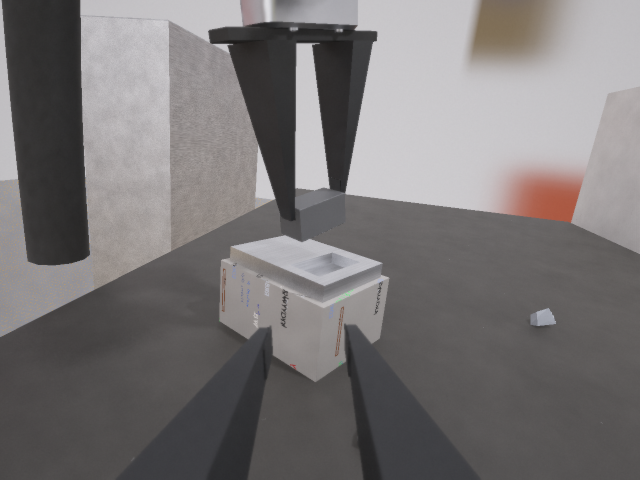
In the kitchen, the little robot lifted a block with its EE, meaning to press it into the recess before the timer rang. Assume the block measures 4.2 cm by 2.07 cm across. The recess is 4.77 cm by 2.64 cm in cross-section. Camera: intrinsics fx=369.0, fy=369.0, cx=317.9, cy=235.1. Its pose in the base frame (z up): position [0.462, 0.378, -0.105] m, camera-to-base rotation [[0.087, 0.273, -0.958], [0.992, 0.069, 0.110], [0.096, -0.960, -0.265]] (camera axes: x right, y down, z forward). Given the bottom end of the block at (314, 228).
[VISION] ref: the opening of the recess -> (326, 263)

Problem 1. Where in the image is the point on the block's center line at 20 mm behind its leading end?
(312, 201)
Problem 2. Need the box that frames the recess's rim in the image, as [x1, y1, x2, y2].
[289, 252, 360, 276]
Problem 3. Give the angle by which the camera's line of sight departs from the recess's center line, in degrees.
71°
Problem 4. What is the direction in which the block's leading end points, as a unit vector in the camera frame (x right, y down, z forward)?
[0.05, 0.91, 0.42]
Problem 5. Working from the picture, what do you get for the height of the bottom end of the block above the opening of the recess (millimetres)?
24.9 mm
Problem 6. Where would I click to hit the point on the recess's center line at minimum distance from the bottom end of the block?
(329, 229)
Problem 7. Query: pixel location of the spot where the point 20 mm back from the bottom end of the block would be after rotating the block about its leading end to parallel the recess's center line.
(316, 200)
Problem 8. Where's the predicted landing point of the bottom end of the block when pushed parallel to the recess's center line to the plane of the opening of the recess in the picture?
(311, 262)
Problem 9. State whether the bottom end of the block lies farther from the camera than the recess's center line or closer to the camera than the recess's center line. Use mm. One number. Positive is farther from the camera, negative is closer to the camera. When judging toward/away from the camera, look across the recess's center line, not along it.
-0.6
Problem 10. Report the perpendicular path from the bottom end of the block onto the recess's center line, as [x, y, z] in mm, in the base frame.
[0.8, 11.0, 0.0]
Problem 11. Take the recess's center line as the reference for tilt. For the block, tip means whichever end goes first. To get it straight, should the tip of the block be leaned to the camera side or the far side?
Lean it 10° to the camera side.
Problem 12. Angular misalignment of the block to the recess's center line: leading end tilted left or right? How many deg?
Right, 8°
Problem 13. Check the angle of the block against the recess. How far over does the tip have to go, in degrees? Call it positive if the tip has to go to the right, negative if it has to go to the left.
-8°
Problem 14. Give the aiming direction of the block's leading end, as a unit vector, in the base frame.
[-0.15, 0.15, -0.98]
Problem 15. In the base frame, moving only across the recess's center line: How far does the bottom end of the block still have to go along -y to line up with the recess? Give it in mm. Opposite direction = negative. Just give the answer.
-11.0
